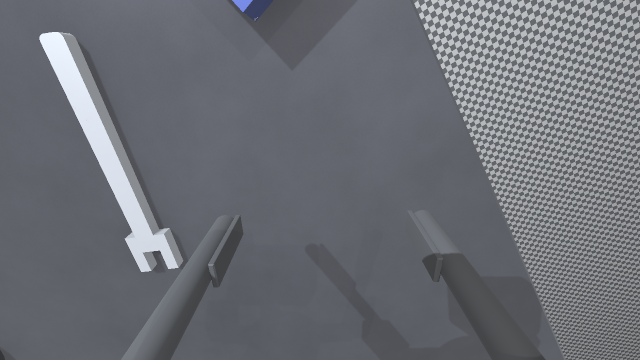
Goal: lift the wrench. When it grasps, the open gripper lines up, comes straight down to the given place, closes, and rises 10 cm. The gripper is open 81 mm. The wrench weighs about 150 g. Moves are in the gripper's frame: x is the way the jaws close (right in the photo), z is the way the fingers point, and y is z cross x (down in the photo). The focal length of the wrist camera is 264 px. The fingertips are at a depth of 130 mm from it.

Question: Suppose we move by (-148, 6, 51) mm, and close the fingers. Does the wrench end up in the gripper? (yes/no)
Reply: yes

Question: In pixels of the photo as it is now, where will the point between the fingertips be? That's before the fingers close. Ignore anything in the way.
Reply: (106, 195)

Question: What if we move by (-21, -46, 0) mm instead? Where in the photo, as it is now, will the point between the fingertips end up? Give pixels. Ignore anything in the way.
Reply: (272, 130)

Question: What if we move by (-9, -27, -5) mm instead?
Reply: (301, 175)

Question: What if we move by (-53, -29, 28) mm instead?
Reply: (226, 152)
